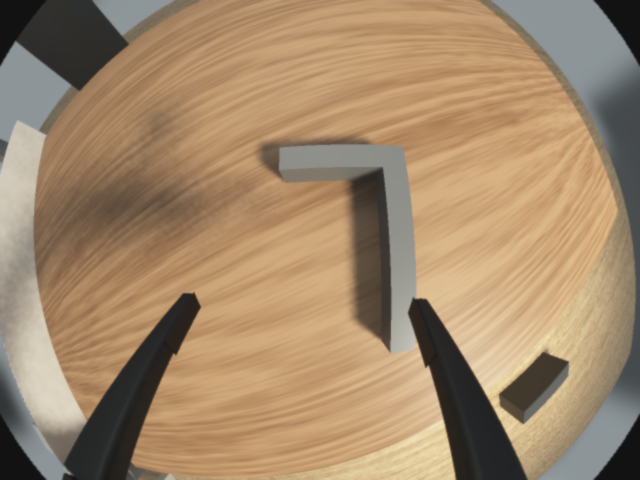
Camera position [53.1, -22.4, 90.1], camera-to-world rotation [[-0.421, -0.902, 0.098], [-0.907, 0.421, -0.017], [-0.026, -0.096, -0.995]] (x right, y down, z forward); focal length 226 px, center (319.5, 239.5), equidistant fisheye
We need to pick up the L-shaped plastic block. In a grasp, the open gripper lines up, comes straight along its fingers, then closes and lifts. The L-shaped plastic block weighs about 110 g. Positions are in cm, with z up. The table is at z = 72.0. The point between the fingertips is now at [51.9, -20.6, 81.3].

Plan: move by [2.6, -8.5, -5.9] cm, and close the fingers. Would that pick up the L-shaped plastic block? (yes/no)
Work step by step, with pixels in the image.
Open fingertips: [340, 199] and [458, 204]
Their height above the table: 3.4 cm
Way in: clear.
Between the pads: nothing. They close 0.4 cm short of it.
Answer: no
